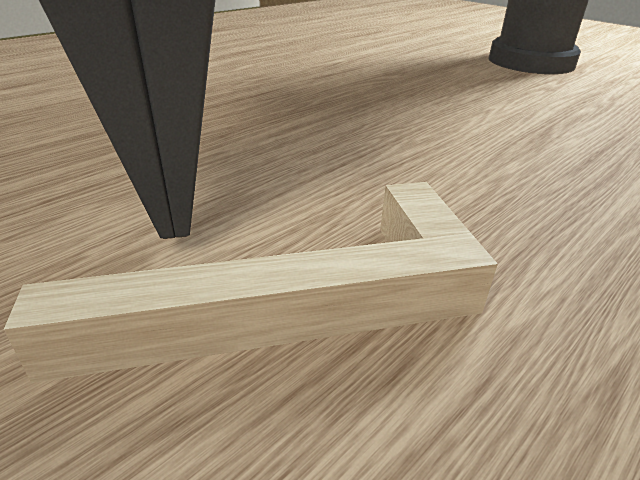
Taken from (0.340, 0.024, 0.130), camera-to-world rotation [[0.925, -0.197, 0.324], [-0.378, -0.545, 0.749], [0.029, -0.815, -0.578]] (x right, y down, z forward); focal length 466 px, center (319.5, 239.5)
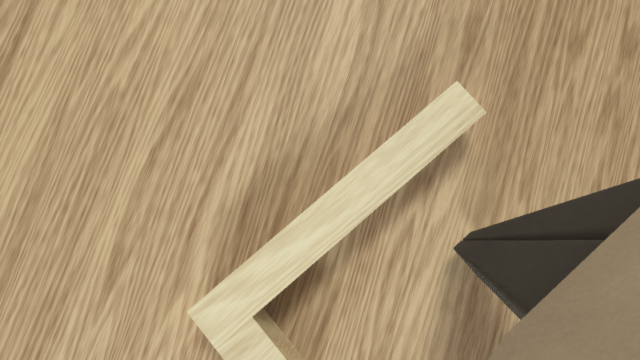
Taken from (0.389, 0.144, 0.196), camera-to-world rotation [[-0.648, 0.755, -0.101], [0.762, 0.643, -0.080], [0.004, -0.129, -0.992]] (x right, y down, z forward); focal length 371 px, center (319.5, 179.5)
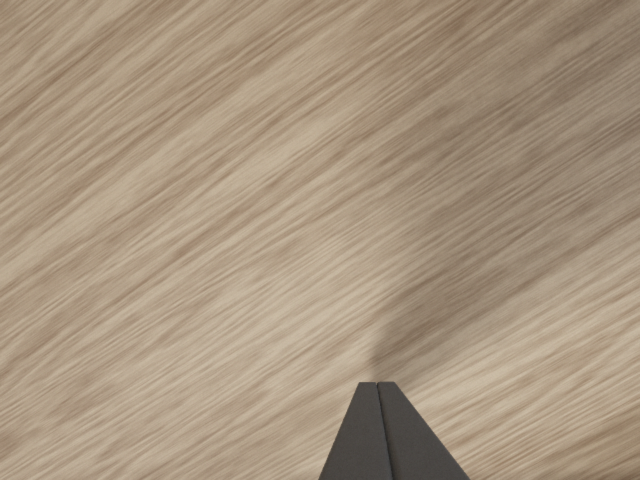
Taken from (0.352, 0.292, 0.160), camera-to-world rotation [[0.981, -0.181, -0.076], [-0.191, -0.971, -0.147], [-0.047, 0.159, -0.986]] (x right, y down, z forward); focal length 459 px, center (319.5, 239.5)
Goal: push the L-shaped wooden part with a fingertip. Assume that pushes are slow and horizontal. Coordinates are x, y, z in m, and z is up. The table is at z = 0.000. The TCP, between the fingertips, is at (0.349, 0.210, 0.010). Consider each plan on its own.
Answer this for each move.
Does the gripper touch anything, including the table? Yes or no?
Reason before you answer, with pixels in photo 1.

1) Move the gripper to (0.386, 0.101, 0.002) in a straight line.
Path of the gripper's tip: (175, 229) to (350, 409)
Height above the table: 0.010 m to 0.002 m
After 0.045 m, a finger hits the L-shaped wooden part at (251, 259).
Answer: Yes

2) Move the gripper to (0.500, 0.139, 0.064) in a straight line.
Path of the gripper's tip: (175, 229) to (591, 134)
Height above the table: 0.010 m to 0.064 m
Nothing is in the way.
Answer: No
